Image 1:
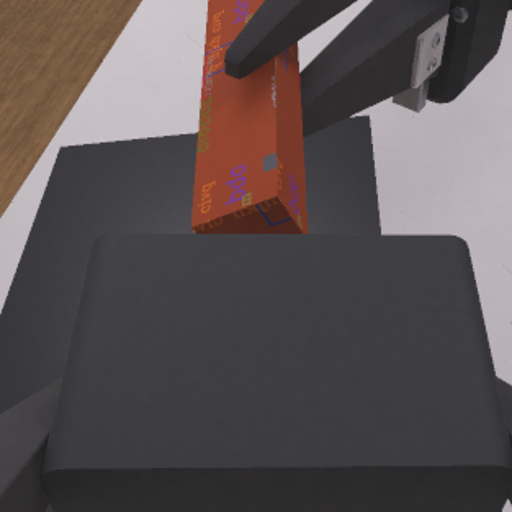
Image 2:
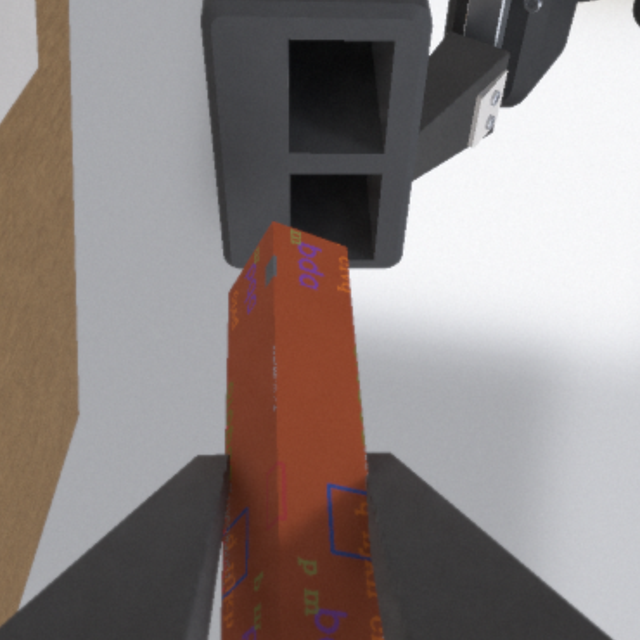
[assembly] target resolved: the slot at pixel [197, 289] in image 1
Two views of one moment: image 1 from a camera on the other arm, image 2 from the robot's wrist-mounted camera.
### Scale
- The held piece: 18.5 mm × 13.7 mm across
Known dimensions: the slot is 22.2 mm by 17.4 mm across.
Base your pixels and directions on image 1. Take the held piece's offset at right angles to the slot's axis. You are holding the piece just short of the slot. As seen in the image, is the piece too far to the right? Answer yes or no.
Yes

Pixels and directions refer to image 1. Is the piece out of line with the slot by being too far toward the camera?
No
